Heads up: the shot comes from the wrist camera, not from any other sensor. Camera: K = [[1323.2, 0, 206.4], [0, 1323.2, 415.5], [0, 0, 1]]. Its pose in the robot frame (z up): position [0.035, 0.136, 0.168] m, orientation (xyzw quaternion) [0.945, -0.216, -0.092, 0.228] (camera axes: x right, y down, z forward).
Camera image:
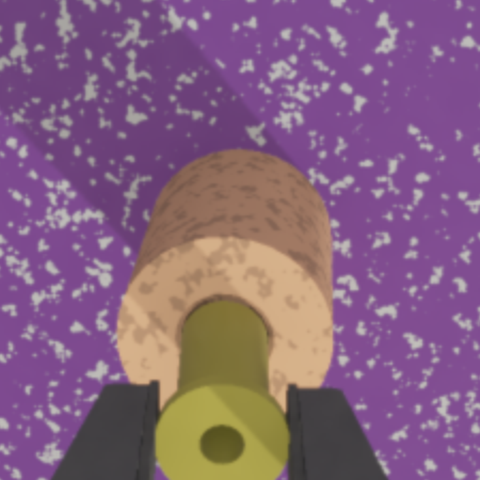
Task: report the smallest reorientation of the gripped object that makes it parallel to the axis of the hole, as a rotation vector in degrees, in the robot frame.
[-2, -3, 0]
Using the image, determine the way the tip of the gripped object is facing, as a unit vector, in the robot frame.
[-0.04, 0.03, -1.00]
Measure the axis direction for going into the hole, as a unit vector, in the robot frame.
[0.00, 0.00, -1.00]
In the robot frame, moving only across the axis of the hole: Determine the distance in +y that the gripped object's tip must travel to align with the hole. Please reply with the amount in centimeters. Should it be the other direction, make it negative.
-0.01
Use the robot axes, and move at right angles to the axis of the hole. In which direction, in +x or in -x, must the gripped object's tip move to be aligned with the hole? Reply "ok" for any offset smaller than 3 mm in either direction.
ok
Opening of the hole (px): (224, 339)
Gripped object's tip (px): (224, 340)
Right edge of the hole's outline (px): (268, 346)
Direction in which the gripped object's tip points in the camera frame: [0.02, -0.48, 0.88]
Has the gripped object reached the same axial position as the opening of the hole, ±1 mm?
Yes
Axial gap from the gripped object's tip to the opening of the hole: 0.04 cm
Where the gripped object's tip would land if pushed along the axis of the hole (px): (224, 339)
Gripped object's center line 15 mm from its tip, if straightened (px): (214, 402)
